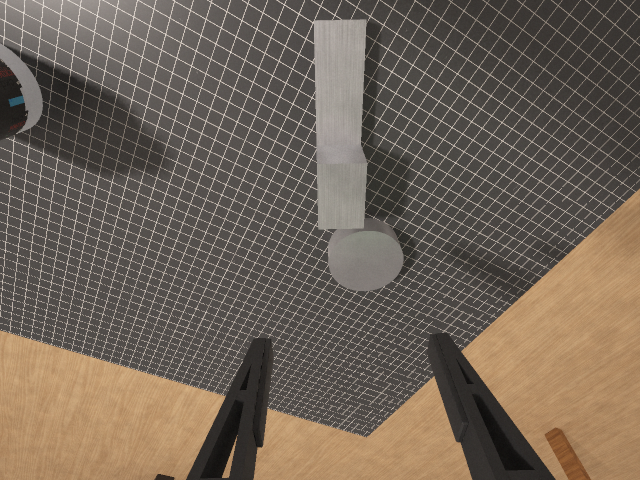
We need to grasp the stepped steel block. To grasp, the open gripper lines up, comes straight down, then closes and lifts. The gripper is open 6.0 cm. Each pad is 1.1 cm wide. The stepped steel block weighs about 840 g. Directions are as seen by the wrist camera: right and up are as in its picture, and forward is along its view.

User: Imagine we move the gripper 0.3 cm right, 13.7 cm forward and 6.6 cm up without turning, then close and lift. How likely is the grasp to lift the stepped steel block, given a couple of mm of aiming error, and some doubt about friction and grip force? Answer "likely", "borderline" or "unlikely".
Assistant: borderline

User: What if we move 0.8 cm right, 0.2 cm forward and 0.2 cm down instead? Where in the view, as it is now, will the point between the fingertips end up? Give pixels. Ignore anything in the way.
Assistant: (370, 349)

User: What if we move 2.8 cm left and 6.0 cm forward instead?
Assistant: (290, 313)

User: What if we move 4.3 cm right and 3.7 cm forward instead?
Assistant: (430, 322)
